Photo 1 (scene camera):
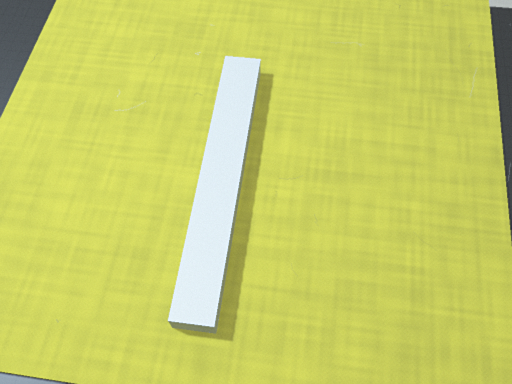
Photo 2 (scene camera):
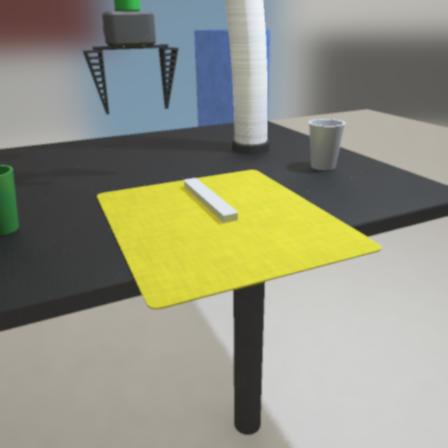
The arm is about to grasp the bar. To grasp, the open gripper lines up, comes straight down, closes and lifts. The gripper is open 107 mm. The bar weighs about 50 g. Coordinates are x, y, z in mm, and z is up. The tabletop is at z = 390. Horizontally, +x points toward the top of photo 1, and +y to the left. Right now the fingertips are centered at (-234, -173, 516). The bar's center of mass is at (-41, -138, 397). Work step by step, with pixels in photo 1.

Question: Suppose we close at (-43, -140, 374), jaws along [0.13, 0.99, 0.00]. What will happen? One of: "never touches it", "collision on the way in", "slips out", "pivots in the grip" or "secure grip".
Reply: Open fingertips: (143, 189) and (312, 207)
Their height above the table: -16 mm
Way in: a finger hits the table at (131, 182).
Answer: collision on the way in
